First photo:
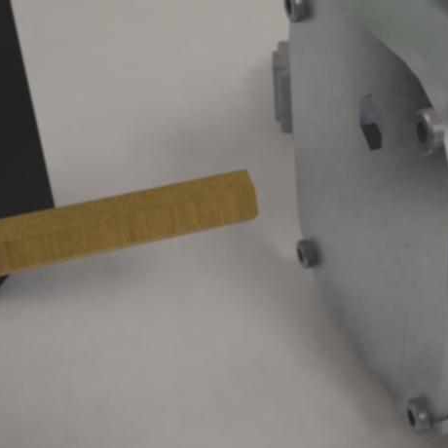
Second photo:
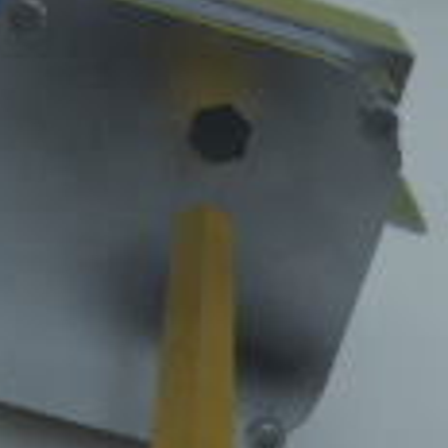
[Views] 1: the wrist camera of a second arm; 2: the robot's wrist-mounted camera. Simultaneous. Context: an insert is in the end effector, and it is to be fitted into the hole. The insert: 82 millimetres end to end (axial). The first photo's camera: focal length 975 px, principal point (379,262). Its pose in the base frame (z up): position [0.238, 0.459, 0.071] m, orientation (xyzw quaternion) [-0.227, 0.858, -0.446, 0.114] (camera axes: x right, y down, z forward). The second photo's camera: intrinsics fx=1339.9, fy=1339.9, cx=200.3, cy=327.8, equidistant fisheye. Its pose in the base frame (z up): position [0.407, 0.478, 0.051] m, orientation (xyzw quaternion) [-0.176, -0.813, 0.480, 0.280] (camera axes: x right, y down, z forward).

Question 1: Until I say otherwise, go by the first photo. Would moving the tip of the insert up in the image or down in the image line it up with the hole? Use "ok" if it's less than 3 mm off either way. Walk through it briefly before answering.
Tip at (249,194), hole at (370,123)
Gap along the axis ≈ 18.2 mm
Pushed straight in, it lands at (370,168)
Its miss has a component of 43.9 px down in the image
Scale that way ≈ 7.1 px/mm
Offset = 43.9 / 7.1 = 6.2 mm
Final answer: Up
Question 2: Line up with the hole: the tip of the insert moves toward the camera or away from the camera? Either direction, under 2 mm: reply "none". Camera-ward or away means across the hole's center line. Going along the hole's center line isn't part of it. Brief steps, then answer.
The first photo: tip at (249,194), hole at (370,123)
The second photo: tip at (202,232), hole at (219,134)
Let g be the gap along the axis, d the offset away from the first photo's camera, and s the offset downward in the first photo
s ≈ 6.2 mm
In the first photo it looks 18.2 mm out along the axis: 0.93 g + 0.36 d - 0.01 s = 18.2
In the second photo it looks -2.0 mm across the axis (right is positive): -0.97 d + 0.23 s = -2.0
Solving: g = 18.3 mm, d = 3.5 mm
Final answer: Toward
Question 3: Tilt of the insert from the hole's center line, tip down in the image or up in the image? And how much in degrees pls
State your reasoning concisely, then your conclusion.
Tip at (249,194)
30 mm back along its center line: (23,242)
If it were straight, that would be at (24,243)
The difference has a component of 1.1 px up in the image
At about 7.91 px/mm, that's 1.1 / 7.91 = 0.1 mm
Its rear end leans asin(0.1 / 30) = 0° that way
Final answer: 0 degrees
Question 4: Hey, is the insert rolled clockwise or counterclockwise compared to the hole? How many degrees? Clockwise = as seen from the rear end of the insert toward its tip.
Counterclockwise, 11 degrees
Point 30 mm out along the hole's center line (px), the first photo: (158,165)
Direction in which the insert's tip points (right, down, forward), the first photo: [0.91, -0.23, 0.34]
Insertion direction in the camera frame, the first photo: [0.91, -0.23, 0.34]
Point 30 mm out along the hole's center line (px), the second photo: (220,208)
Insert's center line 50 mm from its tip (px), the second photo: (191,434)
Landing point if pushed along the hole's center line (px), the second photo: (204,185)
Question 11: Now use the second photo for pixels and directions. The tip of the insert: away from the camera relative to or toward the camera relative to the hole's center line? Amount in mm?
Away, 6.9 mm
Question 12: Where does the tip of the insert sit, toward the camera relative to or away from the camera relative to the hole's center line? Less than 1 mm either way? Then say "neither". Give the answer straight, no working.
Away
